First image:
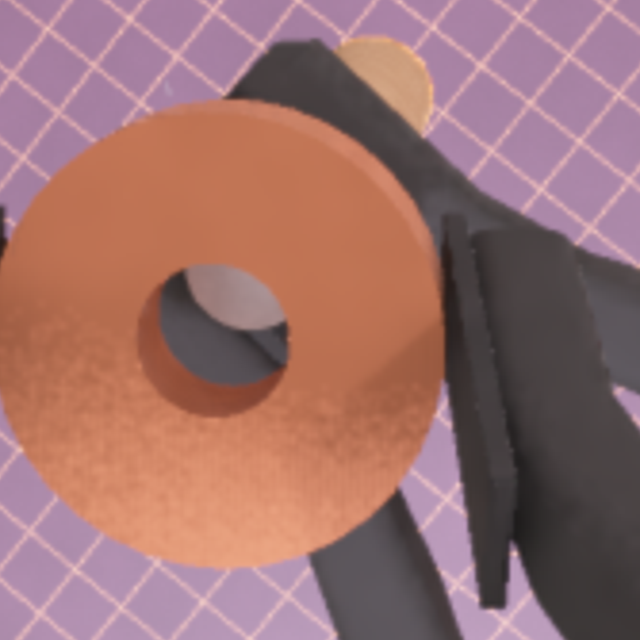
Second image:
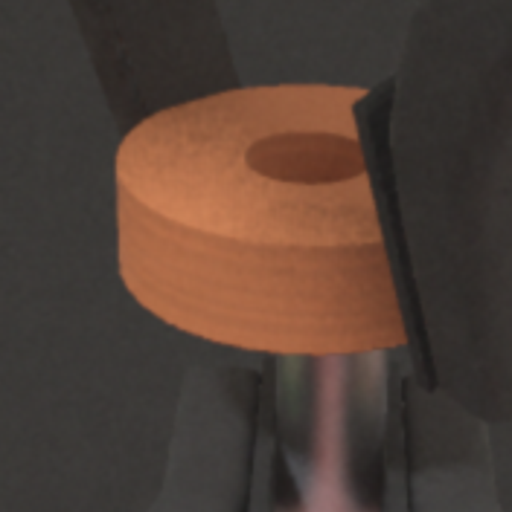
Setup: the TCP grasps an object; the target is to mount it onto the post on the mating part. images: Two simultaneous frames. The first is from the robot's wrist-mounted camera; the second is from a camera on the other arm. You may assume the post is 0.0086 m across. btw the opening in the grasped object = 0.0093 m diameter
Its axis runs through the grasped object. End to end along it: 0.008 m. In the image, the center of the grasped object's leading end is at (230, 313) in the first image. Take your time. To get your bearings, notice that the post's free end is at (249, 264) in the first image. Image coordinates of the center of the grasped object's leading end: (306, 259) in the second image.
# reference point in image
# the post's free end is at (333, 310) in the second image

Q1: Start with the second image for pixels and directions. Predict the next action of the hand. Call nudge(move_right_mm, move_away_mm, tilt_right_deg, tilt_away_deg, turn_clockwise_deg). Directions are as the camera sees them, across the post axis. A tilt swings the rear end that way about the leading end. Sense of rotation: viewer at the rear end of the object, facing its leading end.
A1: nudge(2.1, 1.1, 0, 0, 0)
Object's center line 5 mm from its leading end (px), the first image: (220, 329)
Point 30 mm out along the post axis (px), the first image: (178, 362)
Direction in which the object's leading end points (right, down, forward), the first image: [0.19, -0.03, 0.98]
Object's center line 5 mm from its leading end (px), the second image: (307, 199)
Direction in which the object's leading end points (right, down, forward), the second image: [0.00, 0.91, 0.41]
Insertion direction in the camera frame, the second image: [0.01, 0.91, 0.41]
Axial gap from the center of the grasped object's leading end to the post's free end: 5 mm
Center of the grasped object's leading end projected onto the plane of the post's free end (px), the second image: (305, 316)
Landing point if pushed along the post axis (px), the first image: (239, 299)
